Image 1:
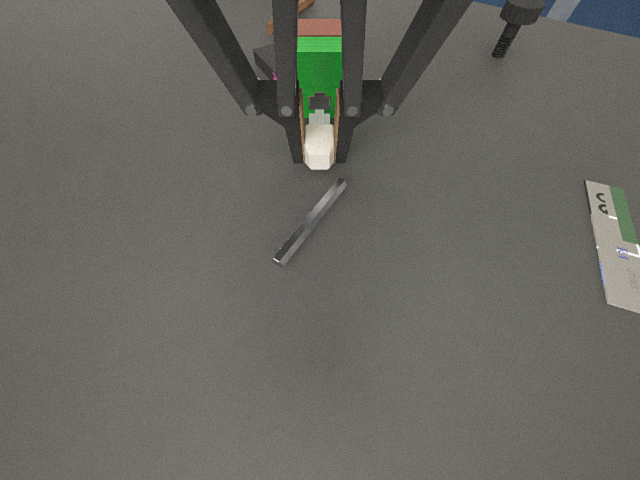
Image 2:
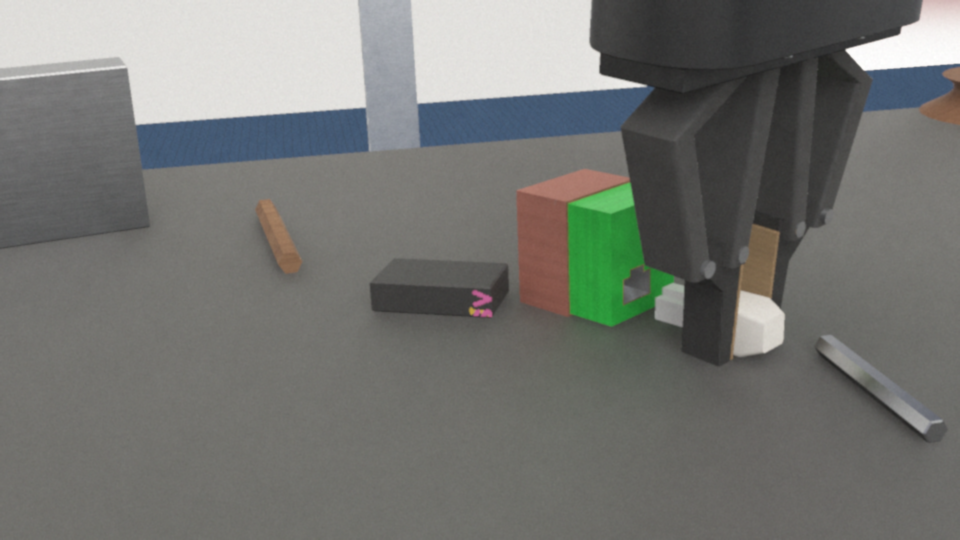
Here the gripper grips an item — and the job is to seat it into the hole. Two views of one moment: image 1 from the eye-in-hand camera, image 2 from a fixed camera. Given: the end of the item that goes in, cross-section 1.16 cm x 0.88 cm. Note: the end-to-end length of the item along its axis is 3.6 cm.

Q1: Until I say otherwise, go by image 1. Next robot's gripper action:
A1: Move the item 2.4 mm closer to the camera. Then push it straight in.
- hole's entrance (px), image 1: [319, 103]
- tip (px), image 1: [319, 118]
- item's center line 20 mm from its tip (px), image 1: [319, 141]
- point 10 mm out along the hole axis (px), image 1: [319, 113]
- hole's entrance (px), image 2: [636, 286]
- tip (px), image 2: [666, 302]
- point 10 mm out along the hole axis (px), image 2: [663, 294]
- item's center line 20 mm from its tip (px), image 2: [724, 318]
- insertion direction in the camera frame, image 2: [-0.70, -0.21, 0.68]
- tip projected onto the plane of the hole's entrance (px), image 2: [636, 294]
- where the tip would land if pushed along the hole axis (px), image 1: [319, 107]
